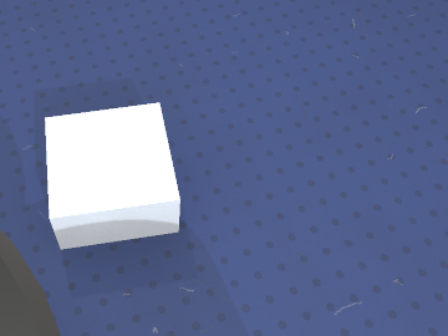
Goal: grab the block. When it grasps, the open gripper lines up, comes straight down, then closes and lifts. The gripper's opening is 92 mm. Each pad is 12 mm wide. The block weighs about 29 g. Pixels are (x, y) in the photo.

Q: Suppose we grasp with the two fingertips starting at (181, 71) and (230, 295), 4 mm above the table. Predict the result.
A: The fingers miss it, and close on air.
